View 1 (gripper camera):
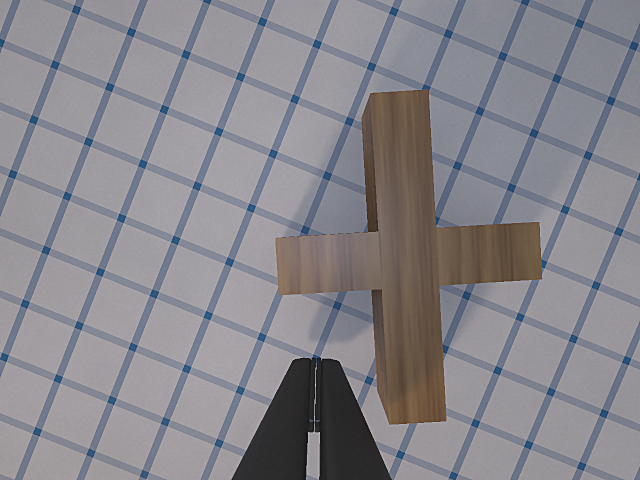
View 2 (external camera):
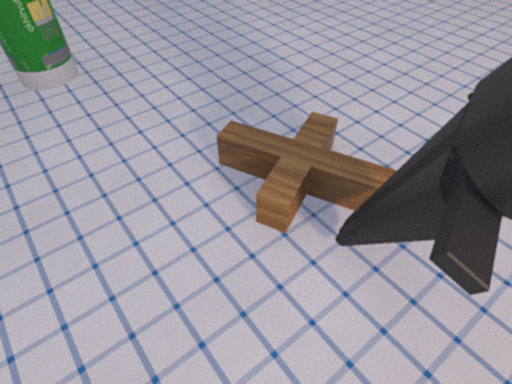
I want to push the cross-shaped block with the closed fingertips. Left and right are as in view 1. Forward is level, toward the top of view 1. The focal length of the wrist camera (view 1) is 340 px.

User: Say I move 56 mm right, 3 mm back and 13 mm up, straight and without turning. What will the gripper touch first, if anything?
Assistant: The cross-shaped block
